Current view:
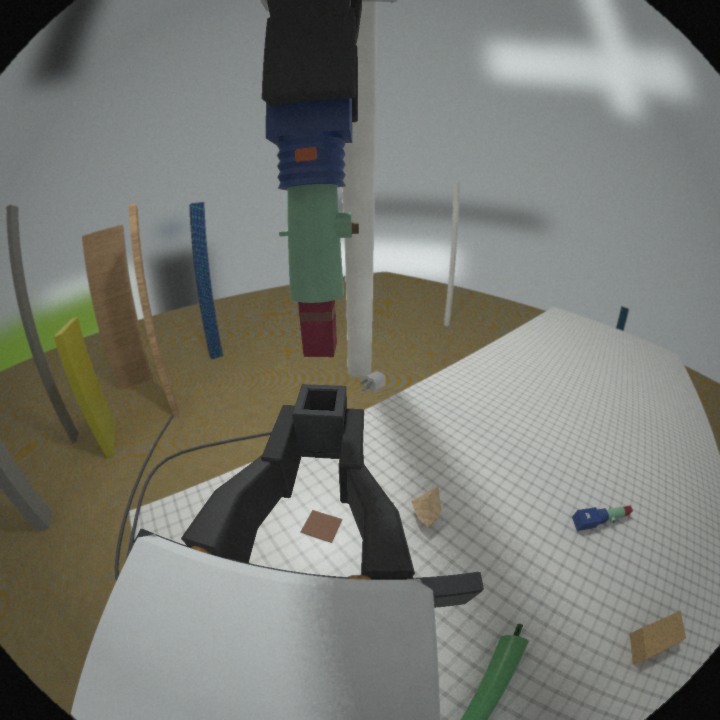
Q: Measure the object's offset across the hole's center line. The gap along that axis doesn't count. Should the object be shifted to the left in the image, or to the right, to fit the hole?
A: It should be shifted to the left.

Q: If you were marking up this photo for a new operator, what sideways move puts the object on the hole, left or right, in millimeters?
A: Left, 1.4 mm

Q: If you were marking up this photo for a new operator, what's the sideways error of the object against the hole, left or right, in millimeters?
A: Right, 1.4 mm

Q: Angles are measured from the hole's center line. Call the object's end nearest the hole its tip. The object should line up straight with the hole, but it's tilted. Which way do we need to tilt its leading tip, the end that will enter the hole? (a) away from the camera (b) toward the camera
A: a

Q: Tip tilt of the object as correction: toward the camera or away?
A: As correction, the tip should be tilted 3° away from the camera.

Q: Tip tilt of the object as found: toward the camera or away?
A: As found, the tip is tilted 3° toward the camera.
